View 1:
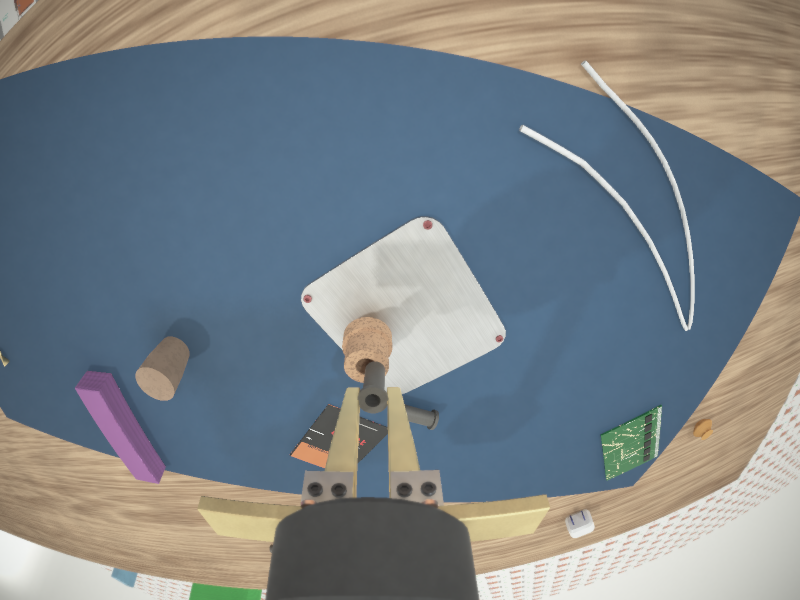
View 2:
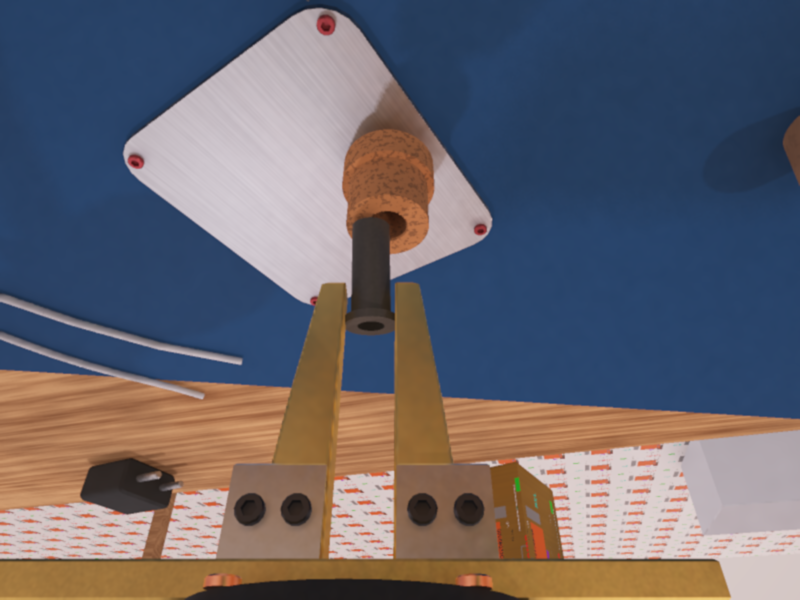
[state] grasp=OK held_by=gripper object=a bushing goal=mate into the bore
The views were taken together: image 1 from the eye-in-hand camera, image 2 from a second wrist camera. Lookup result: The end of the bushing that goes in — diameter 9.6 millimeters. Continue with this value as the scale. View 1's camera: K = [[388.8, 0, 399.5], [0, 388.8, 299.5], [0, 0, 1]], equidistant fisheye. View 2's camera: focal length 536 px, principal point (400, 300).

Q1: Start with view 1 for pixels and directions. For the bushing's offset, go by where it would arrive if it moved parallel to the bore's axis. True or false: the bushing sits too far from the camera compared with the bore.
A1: True
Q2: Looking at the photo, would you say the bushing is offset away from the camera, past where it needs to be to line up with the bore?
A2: Yes
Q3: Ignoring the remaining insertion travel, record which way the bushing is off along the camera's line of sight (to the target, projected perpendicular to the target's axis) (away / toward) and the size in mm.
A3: Away, 0.8 mm
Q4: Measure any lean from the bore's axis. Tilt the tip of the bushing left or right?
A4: Left
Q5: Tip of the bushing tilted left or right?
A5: Right
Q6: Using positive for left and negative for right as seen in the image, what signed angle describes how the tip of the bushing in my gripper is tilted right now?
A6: -2°
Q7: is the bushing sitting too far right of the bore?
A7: yes
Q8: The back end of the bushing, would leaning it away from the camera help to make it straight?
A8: Yes
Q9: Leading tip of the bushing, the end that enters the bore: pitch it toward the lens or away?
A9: Toward the lens
